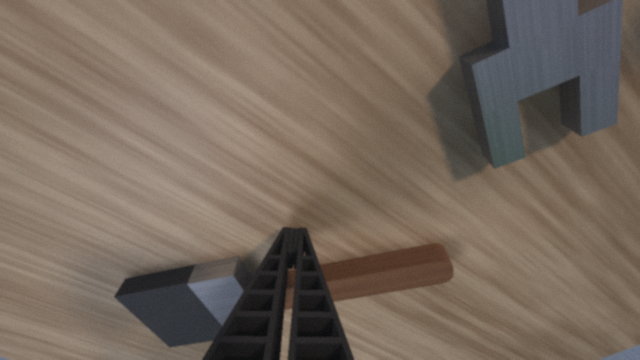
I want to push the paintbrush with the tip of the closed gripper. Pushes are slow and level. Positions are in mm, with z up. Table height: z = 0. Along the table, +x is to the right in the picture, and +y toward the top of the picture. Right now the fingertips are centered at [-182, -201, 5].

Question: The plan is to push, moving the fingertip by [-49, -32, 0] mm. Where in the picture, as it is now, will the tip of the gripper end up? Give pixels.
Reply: [208, 278]

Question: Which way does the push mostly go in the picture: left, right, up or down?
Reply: left

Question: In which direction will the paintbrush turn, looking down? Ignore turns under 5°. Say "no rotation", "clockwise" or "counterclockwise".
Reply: counterclockwise

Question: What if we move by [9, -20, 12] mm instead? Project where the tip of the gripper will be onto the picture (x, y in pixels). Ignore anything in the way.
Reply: [312, 282]
